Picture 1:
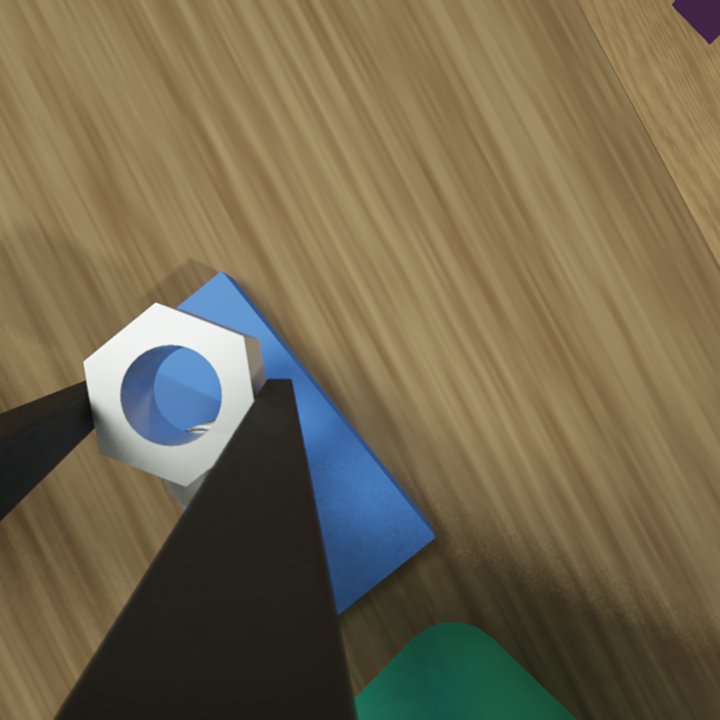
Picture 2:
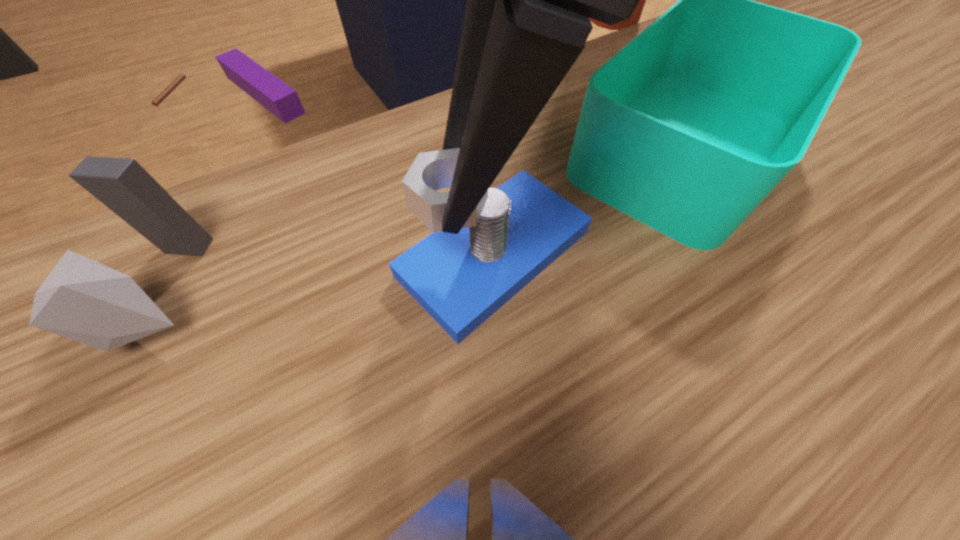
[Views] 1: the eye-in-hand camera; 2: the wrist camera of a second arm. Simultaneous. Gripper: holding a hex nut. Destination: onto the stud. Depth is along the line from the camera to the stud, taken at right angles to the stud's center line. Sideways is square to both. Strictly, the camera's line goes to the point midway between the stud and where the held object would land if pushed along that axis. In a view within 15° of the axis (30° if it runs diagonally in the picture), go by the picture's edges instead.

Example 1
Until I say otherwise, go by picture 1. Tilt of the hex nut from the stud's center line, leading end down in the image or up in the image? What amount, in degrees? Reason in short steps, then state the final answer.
Leading end at [197, 389]
20 mm back along its center line: [171, 395]
If it were straight, that would be at [169, 392]
The difference has a component of 2.9 px down in the image
At about 4.17 px/mm, that's 2.9 / 4.17 = 0.7 mm
Its tail end leans asin(0.7 / 20) = 2° that way, so its leading end points up in the image
So: Up, 2°

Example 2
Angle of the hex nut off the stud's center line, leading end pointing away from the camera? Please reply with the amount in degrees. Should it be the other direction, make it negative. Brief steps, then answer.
If it were straight, the hex nut would be seen about 19° from end-on
It's seen about 18° from end-on
Its tail end leans 19 - 18 = 1° toward the camera, so its leading end points away from the camera
So: 1
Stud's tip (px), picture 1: [200, 469]
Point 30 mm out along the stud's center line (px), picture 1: [154, 497]
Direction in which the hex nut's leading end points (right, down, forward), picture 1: [0.00, -0.02, 1.00]
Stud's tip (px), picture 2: [489, 201]
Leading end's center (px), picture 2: [448, 203]
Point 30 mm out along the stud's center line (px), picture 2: [490, 158]
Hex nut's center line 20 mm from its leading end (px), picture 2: [446, 175]
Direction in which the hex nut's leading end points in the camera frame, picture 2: [-0.03, 0.56, 0.83]
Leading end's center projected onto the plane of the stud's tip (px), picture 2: [448, 204]
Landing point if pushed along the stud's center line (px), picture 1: [199, 389]
